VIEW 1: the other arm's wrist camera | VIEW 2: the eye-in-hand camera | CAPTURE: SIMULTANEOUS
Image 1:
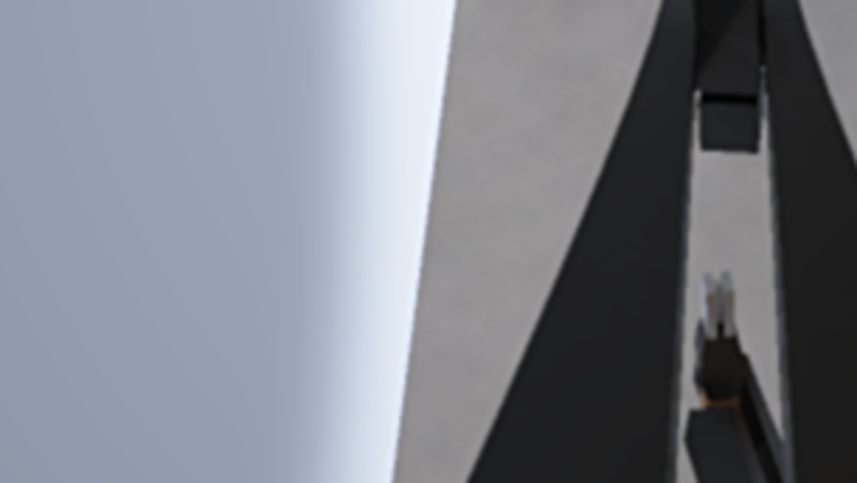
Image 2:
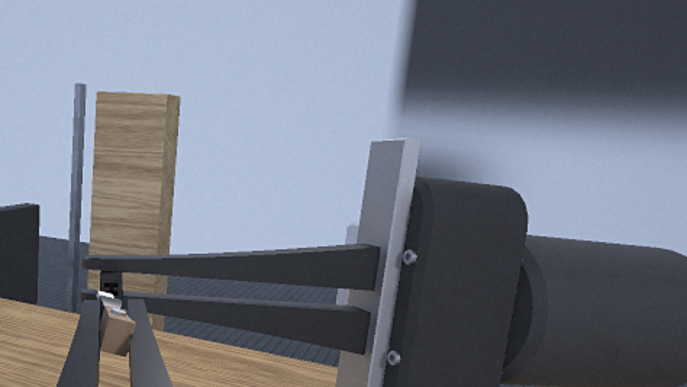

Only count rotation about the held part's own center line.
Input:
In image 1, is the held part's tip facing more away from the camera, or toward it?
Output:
toward
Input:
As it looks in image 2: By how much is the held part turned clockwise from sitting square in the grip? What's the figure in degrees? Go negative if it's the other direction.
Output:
+16
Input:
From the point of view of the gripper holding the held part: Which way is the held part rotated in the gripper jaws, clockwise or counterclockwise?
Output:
clockwise
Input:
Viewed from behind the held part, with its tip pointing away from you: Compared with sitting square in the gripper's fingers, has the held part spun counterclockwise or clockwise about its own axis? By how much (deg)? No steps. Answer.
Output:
clockwise, 16°
